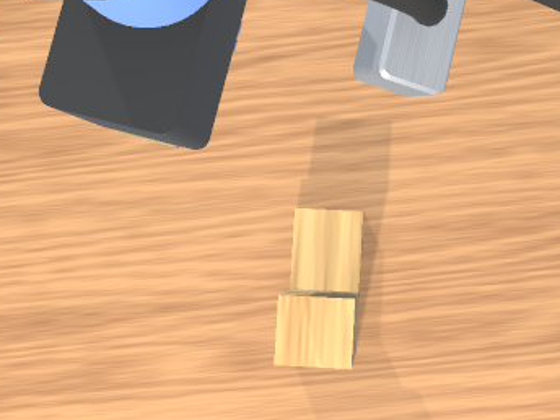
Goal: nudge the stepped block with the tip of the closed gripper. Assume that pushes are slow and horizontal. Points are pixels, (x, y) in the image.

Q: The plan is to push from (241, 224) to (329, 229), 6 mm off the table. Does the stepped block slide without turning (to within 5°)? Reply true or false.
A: false
